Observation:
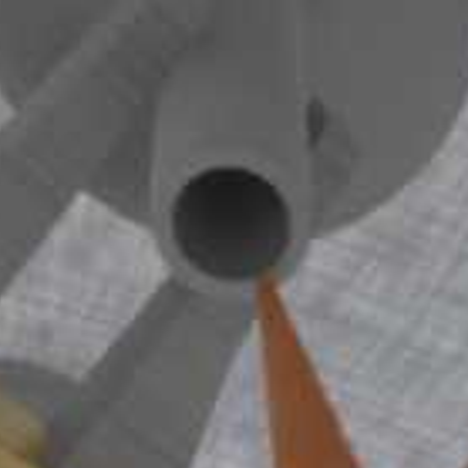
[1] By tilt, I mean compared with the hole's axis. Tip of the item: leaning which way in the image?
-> Left
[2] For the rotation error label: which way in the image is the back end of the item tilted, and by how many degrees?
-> Right, 7°
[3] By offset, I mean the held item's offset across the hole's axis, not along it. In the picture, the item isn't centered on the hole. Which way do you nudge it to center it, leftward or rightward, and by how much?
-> Leftward, 3.2 mm
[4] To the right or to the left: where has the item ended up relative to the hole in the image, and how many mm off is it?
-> To the right, 3.2 mm
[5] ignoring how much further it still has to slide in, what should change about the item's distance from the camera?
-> make it closer
